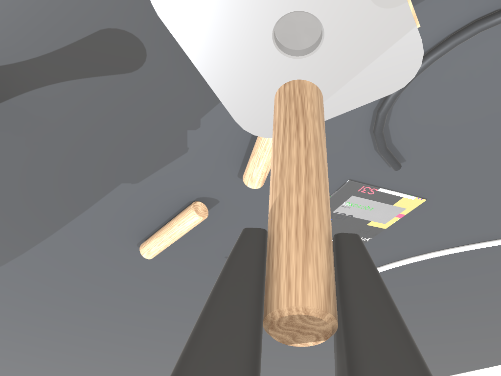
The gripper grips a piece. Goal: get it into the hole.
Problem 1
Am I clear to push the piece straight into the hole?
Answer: Yes. It's lined up and straight, so push it straight in.
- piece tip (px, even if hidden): [298, 98]
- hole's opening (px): [298, 35]
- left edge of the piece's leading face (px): [278, 98]
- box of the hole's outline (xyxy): [274, 12, 322, 57]
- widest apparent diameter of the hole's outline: 49 px
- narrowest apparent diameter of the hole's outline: 44 px
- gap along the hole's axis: 39.9 mm
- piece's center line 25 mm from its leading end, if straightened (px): [299, 149]
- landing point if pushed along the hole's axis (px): [298, 35]
